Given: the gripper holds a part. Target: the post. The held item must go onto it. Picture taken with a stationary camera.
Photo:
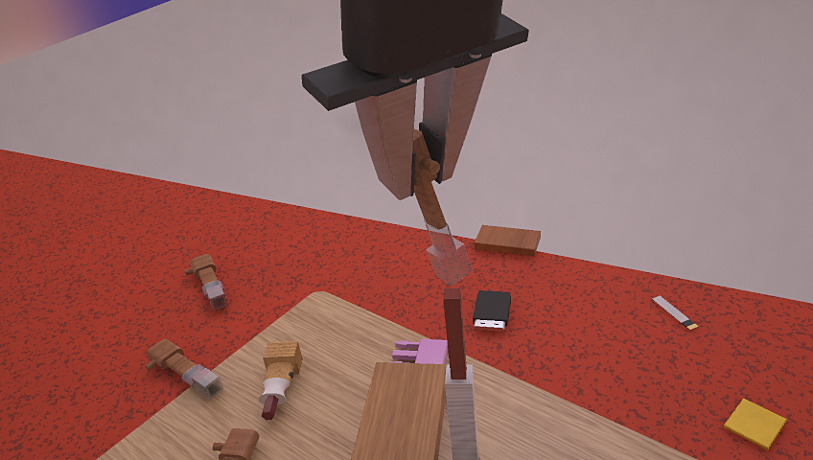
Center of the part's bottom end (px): (454, 273)
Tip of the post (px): (451, 293)
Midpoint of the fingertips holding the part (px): (415, 179)
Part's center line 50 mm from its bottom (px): (425, 193)
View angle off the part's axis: 54.0°
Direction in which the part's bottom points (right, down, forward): [0.32, 0.80, 0.51]
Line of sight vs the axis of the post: 51.1°
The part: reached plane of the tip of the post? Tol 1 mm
No
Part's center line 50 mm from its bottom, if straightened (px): (447, 189)
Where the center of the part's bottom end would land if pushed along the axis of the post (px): (457, 303)
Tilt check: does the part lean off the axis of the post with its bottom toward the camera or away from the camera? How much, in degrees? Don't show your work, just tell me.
Toward, 0.2°
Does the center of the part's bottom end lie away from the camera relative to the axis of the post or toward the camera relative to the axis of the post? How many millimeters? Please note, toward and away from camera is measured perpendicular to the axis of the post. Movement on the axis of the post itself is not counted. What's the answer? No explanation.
Toward, 8.6 mm
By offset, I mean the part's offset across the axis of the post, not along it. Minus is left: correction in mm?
-2.3 mm
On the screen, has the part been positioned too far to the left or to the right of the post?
It has been positioned too far to the right.
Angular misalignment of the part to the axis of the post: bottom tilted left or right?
Right
